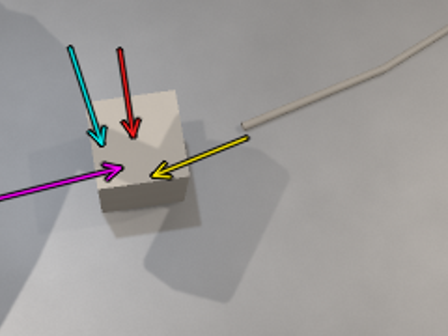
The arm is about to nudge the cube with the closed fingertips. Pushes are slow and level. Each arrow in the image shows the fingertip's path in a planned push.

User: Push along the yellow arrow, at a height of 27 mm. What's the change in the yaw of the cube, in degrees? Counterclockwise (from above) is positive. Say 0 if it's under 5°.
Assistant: -37
